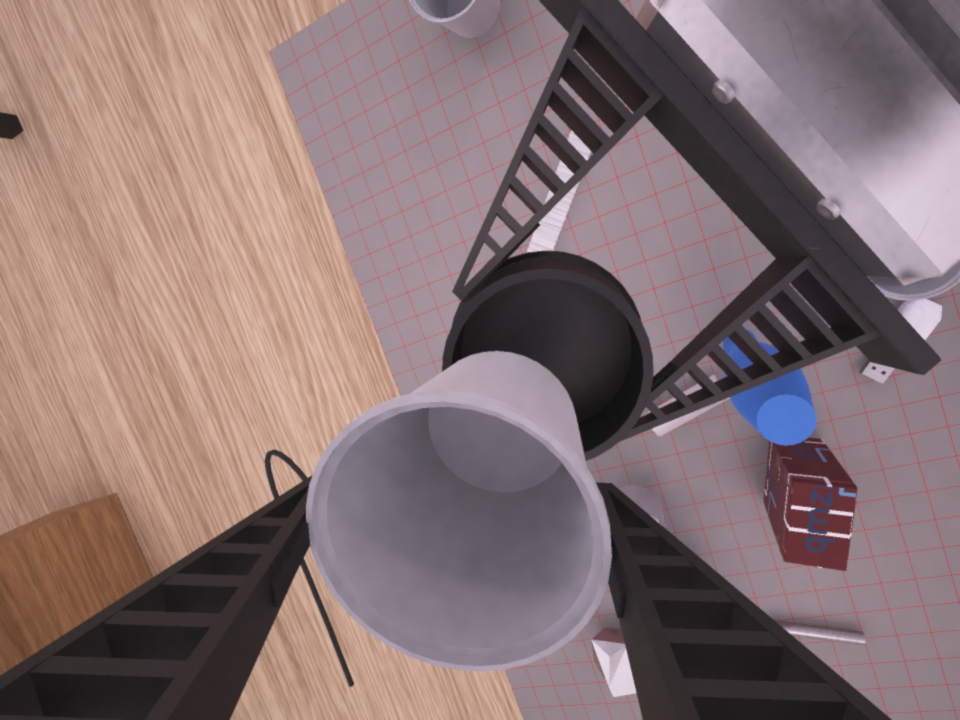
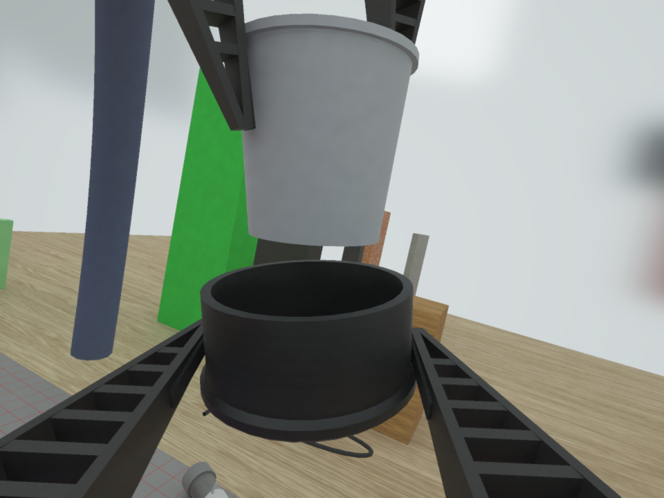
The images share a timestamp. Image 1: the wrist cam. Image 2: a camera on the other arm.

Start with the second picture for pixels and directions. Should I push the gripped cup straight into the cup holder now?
Not yet. Swing the gripped cup's rear end 5 degrees to the left, pivoting on its leading end. Move the gripped cup 13.8 mm nearer to the camera. Then push it straight in.
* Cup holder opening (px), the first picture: (545, 373)
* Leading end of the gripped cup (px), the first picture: (499, 425)
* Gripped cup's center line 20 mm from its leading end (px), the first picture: (482, 464)
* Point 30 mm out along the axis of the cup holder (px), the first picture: (546, 426)
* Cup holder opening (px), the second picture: (308, 282)
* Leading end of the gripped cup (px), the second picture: (314, 235)
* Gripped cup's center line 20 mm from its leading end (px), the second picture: (318, 160)
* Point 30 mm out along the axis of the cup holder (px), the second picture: (305, 153)
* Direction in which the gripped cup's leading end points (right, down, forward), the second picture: [-0.07, 0.99, 0.16]
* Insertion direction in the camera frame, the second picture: [0.01, 0.98, 0.19]
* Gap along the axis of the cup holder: 9.0 mm
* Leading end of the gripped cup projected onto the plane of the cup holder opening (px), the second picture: (314, 268)
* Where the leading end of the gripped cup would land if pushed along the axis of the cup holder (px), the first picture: (501, 409)
